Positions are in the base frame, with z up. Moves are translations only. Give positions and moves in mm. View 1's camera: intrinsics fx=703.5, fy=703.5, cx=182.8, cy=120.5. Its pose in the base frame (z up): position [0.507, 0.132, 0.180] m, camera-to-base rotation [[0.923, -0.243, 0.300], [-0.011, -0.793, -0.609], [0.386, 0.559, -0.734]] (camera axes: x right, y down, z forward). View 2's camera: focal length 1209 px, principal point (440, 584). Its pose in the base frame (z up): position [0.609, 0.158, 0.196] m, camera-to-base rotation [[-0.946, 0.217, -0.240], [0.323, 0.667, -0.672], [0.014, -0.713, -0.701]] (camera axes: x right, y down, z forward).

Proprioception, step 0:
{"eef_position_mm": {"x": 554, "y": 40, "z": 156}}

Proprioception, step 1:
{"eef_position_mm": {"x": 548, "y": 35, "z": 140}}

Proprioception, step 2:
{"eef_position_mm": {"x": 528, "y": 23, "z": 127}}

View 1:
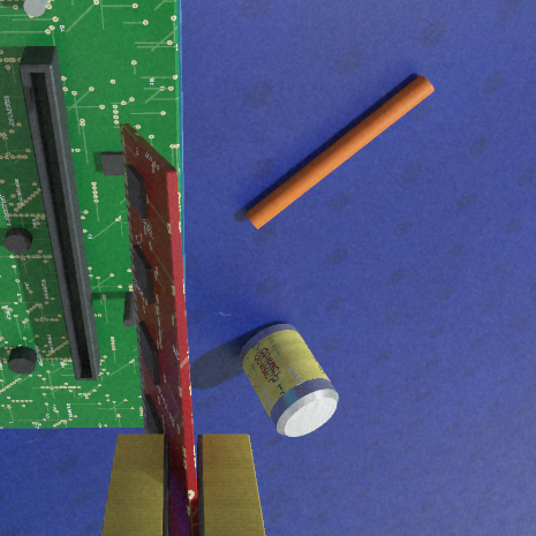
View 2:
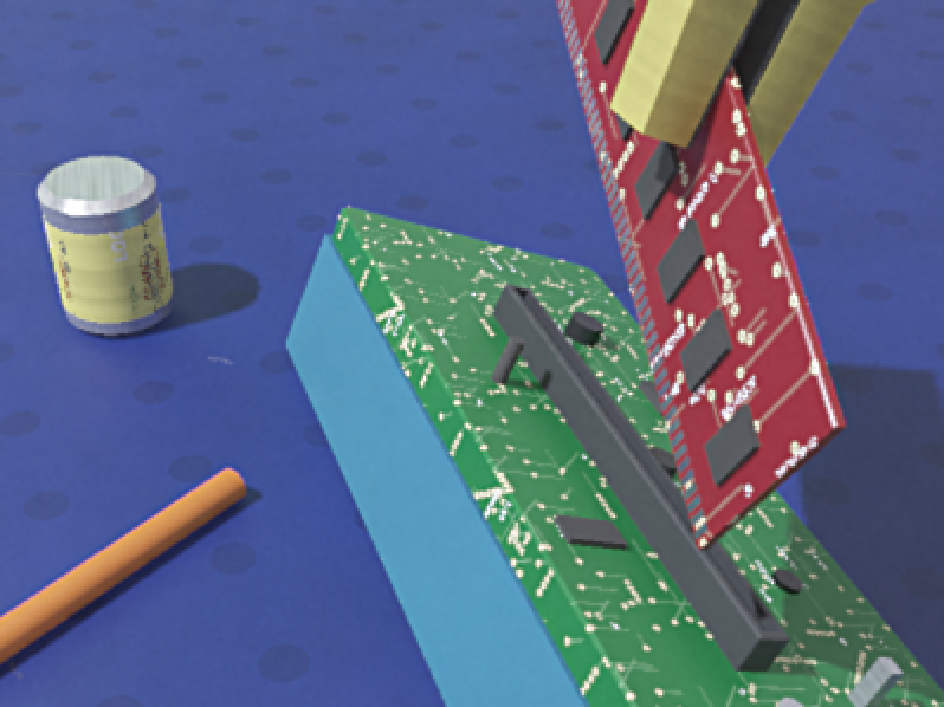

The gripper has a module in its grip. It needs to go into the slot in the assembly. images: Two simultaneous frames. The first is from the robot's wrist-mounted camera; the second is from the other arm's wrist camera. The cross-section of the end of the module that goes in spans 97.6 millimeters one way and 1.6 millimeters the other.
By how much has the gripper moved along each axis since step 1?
{"x": -20, "y": -12, "z": -13}
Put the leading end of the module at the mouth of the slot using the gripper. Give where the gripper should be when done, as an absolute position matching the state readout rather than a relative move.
{"x": 522, "y": 22, "z": 91}
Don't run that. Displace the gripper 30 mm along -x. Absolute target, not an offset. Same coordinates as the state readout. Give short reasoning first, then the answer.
Now at {"x": 528, "y": 23, "z": 127}
Move by {"x": -30, "y": 0, "z": 0}
x: 528 - 30 = 498
y: 23 + 0 = 23
z: 127 + 0 = 127
Final answer: {"x": 498, "y": 23, "z": 127}
